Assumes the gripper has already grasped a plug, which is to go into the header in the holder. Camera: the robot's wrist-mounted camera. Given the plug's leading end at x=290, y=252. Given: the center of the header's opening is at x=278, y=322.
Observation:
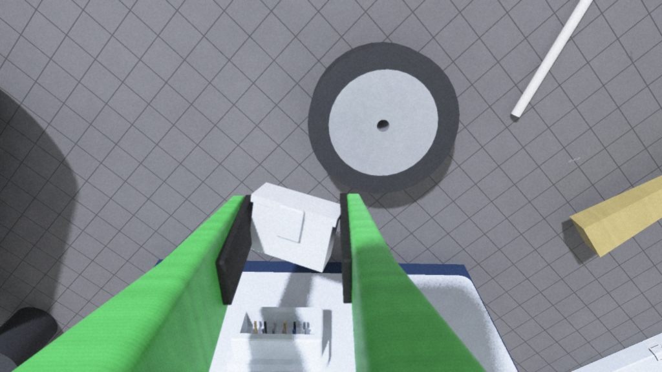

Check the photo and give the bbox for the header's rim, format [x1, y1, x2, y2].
[239, 310, 315, 334]

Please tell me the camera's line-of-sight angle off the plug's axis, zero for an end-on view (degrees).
56.1°

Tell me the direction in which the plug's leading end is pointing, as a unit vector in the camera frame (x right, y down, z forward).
[-0.19, 0.90, 0.39]

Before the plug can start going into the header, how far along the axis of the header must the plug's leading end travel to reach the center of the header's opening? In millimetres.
25 mm

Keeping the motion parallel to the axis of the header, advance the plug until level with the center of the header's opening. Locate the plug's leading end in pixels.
x=292, y=321

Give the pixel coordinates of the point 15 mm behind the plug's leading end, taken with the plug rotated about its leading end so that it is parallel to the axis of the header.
x=288, y=204

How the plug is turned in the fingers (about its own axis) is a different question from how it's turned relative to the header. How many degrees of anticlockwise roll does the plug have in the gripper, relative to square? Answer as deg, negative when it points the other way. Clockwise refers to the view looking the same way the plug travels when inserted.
-15.1

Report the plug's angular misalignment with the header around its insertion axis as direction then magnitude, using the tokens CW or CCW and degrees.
CW 15.1

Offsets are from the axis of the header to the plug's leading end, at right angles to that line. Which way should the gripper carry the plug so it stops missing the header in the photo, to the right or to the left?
It should carry it to the left.

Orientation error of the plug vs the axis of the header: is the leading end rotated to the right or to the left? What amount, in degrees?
left, 10.2°

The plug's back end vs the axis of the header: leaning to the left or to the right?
right

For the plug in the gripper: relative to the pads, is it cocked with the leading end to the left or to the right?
left

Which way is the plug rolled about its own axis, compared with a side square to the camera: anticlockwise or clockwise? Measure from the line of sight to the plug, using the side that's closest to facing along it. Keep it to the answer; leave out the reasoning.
clockwise

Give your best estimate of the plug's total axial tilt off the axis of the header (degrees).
10.2°
